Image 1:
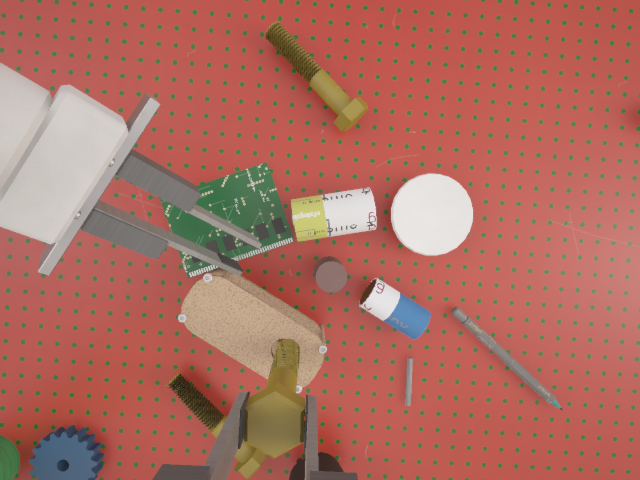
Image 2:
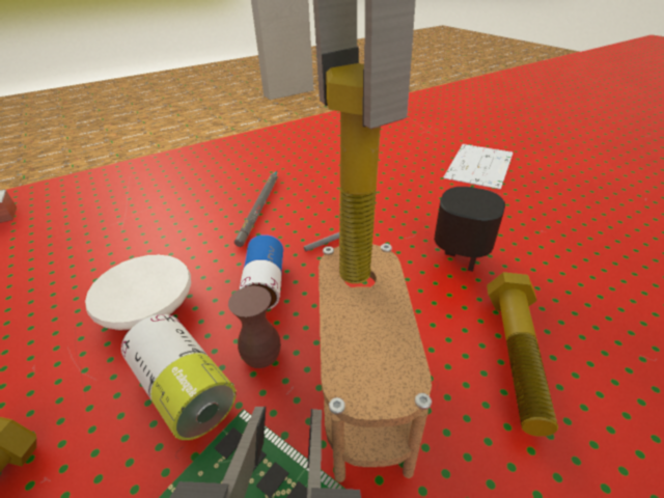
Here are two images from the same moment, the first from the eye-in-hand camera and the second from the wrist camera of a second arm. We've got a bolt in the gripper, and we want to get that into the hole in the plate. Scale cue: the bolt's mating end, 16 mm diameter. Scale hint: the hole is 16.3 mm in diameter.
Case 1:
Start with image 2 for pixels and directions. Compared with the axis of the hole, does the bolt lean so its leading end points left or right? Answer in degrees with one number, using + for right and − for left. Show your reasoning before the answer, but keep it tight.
Leading end at (354, 274)
50 mm back along its center line: (358, 185)
If it were straight, that would be at (355, 186)
The difference has a component of 2.5 px right
At about 2.37 px/mm, that's 2.5 / 2.37 = 1.1 mm
Its tail end leans asin(1.1 / 50) = 1° that way, so its leading end points left
Answer: -1
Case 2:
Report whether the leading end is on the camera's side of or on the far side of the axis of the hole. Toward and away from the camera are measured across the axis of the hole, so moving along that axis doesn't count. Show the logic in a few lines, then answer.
Image 2: leading end at (354, 274), hole at (360, 277)
Image 1: leading end at (288, 349), hole at (283, 350)
Let g be the gap along the axis, d the offset away from image 2's camera, and s the offset to the right in image 2
s ≈ -2.6 mm
In image 2 it looks 1.9 mm out along the axis: 0.73 g + 0.68 d + 0.01 s = 1.9
In image 1 it looks 3.3 mm across the axis (right is positive): 0.91 d - 0.41 s = 3.3
Solving: g = 0.4 mm, d = 2.5 mm
Answer: Far side
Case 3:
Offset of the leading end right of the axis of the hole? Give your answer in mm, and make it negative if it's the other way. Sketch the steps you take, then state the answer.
Leading end at (354, 274), hole at (360, 277)
Gap along the axis ≈ 0.3 mm
Pushed straight in, it lands at (354, 274)
Its miss has a component of 5.2 px left
Scale that way ≈ 2.01 px/mm
Offset = 5.2 / 2.01 = 2.6 mm
Answer: -2.6
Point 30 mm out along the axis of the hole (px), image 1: (279, 366)
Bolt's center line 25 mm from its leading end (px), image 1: (285, 363)
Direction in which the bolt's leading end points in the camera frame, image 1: [-0.02, -0.05, 1.00]
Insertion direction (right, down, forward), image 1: [-0.02, -0.02, 1.00]
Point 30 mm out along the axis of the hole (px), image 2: (361, 228)
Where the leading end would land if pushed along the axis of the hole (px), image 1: (288, 349)
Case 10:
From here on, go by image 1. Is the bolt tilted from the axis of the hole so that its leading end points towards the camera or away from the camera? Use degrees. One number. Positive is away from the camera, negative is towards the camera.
-1
